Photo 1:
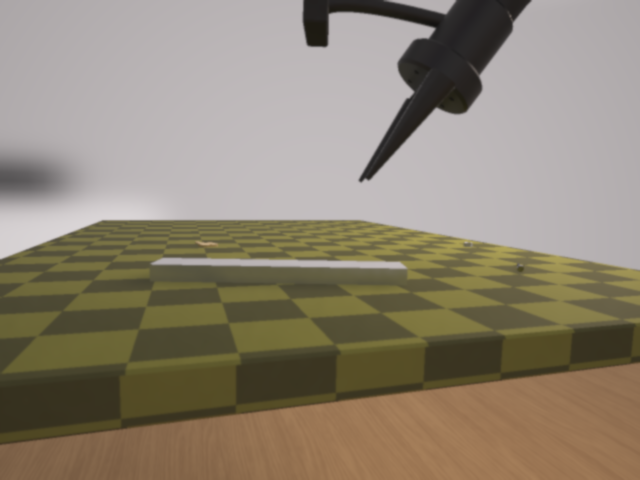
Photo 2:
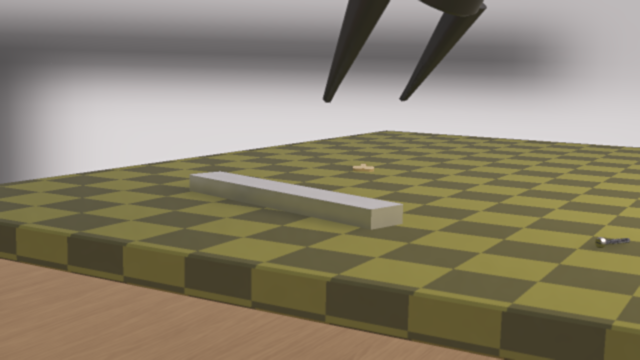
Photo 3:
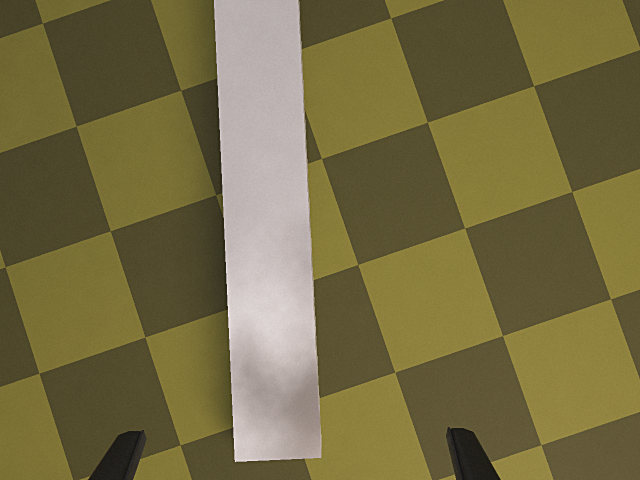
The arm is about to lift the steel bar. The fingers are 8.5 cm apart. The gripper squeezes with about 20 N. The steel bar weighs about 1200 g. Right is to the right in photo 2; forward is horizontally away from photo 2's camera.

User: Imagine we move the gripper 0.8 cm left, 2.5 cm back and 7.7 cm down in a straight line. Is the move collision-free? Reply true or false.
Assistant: true
